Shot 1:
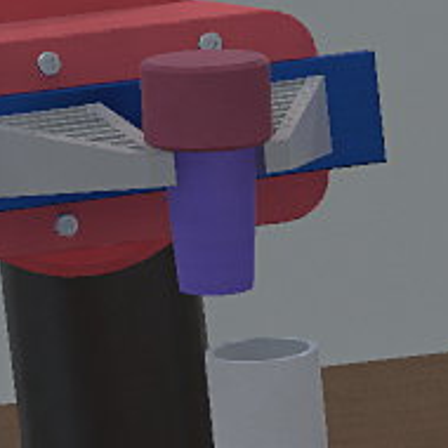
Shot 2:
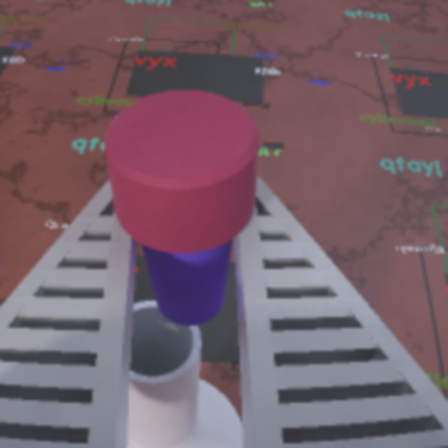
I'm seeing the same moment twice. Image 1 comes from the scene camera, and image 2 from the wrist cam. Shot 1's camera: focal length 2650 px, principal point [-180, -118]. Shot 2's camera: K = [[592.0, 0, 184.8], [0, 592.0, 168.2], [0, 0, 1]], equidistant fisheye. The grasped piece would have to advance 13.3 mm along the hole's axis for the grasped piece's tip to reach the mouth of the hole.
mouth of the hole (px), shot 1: [261, 349]
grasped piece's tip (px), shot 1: [216, 287]
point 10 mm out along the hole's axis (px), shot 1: [255, 296]
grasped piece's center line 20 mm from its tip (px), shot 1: [210, 180]
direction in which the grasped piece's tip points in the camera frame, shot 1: [0.06, 1.00, 0.07]
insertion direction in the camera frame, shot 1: [0.11, 0.99, 0.04]
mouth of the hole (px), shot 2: [152, 340]
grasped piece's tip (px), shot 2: [189, 297]
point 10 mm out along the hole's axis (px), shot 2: [150, 316]
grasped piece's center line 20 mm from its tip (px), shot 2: [186, 231]
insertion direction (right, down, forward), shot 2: [0.00, 0.72, 0.69]
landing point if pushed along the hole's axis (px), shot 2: [189, 330]
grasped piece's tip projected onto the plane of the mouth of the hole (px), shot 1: [223, 358]

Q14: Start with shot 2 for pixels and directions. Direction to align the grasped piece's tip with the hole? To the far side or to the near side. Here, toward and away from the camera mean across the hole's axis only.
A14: near side

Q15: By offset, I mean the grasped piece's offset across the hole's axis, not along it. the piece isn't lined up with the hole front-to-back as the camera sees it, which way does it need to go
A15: forward, toward the camera

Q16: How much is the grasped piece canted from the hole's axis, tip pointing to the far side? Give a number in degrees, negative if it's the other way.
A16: -2

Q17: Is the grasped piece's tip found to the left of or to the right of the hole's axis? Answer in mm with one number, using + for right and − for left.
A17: 8.1

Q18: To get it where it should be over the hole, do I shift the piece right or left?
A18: left

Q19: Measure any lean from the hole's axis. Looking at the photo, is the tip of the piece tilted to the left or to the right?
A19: To the right.

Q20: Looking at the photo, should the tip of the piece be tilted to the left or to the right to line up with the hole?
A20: To the left.
